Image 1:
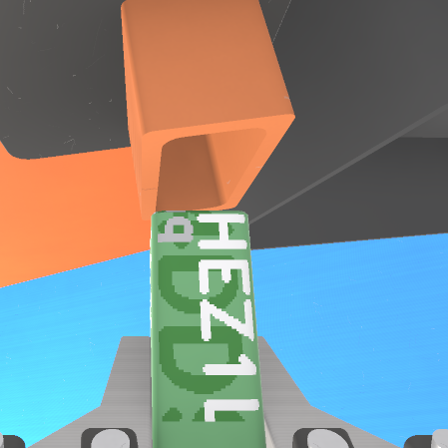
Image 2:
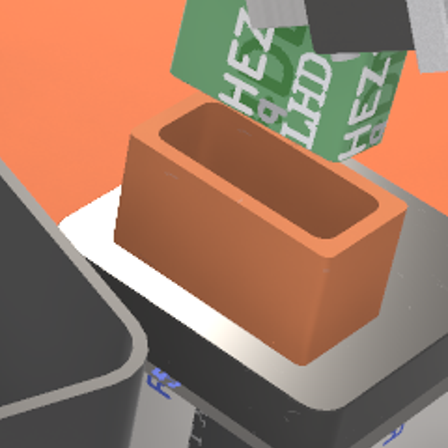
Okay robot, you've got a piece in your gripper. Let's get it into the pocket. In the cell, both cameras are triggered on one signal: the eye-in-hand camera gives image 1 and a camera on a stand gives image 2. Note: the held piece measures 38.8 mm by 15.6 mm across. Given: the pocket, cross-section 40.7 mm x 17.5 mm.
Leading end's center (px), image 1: (189, 234)
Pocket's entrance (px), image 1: (200, 180)
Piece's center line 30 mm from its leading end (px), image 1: (194, 402)
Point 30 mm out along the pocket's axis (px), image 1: (233, 338)
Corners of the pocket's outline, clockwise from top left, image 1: (162, 139), (271, 125), (224, 205), (154, 215)
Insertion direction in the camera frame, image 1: [-0.15, -0.92, 0.36]
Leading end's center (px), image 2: (273, 107)
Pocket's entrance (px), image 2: (267, 168)
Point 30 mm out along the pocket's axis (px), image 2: (297, 31)
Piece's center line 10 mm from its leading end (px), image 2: (286, 58)
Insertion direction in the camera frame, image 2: [-0.06, 0.75, 0.66]
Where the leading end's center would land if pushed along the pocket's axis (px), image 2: (264, 150)
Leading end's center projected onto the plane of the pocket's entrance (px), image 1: (180, 189)
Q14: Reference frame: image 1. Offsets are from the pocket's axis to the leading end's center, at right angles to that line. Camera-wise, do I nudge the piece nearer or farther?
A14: nearer
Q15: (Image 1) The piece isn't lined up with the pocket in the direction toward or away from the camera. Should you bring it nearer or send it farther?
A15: Nearer
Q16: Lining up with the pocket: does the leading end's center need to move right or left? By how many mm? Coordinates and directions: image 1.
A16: Right, 4.4 mm
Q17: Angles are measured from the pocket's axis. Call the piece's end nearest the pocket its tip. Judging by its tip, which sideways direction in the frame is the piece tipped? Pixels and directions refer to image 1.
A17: Right
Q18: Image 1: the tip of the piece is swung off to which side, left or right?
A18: right
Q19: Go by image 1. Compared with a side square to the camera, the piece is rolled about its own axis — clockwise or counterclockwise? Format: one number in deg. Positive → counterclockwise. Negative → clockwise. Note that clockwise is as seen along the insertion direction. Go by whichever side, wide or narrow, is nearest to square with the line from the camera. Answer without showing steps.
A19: -6
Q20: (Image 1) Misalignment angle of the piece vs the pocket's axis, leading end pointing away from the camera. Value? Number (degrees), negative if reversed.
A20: -1
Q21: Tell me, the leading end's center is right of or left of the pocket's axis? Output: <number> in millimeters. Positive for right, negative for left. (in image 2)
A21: -1.2
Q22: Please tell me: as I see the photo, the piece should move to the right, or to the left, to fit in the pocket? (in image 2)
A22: To the right
